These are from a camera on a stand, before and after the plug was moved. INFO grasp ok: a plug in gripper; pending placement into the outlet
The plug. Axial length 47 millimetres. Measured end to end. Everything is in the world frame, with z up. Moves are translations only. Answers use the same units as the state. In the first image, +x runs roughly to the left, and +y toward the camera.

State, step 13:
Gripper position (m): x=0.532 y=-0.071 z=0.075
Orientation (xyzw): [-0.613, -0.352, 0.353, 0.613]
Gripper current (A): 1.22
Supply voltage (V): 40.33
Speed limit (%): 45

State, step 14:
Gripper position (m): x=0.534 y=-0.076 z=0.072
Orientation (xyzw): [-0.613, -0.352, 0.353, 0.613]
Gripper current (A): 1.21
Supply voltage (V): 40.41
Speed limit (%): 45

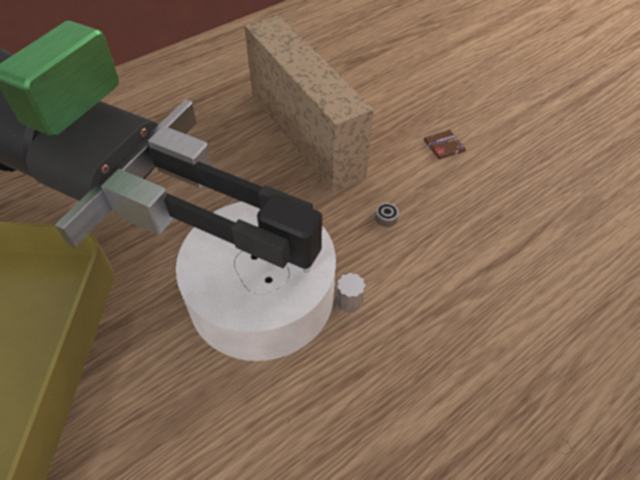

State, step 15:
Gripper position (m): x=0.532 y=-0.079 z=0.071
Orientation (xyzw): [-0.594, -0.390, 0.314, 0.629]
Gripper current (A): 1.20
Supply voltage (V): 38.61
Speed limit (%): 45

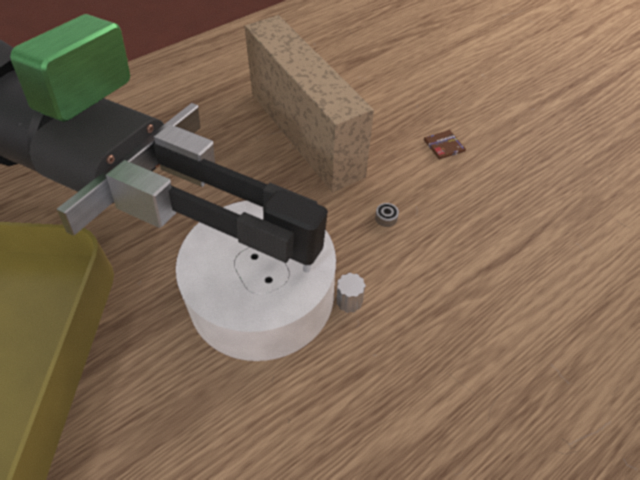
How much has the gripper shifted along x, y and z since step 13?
x=0.000 y=-0.008 z=-0.004
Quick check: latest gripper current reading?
1.20 A
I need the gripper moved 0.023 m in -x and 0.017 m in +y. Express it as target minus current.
x=-0.023 y=0.017 z=0.000
